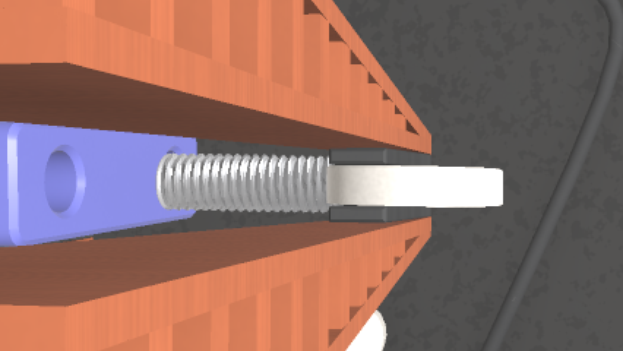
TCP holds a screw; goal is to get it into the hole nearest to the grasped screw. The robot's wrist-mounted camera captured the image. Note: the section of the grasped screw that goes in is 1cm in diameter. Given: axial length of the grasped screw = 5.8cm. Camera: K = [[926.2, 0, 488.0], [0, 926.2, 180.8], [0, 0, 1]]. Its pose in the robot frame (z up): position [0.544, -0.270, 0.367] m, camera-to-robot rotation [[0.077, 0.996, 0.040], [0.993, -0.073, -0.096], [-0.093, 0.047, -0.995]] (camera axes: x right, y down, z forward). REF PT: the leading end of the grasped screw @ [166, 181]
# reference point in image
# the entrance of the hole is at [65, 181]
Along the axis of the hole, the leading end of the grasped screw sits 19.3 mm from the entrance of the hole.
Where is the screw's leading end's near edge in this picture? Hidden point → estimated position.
[154, 181]

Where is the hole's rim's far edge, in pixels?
[82, 181]

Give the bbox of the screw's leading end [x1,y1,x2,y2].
[154, 153, 178, 209]

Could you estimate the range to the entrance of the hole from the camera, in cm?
17.9 cm

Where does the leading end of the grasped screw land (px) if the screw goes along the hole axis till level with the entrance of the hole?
[60, 181]

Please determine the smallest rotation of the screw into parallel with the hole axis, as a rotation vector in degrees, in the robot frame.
[2, 0, 1]

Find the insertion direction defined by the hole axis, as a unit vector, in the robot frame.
[-0.07, -1.00, -0.01]

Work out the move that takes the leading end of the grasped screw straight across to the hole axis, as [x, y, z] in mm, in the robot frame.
[0.1, 0.0, -1.6]

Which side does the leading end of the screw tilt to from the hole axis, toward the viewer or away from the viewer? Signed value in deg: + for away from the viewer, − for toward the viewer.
-2

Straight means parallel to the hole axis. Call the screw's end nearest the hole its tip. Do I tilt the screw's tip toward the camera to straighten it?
No.

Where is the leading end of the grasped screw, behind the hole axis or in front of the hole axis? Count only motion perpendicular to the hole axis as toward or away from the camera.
in front

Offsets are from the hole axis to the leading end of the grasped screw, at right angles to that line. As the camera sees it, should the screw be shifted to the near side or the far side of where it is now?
the far side

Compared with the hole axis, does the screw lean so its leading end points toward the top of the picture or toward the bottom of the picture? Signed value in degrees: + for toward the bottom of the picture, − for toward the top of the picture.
-1
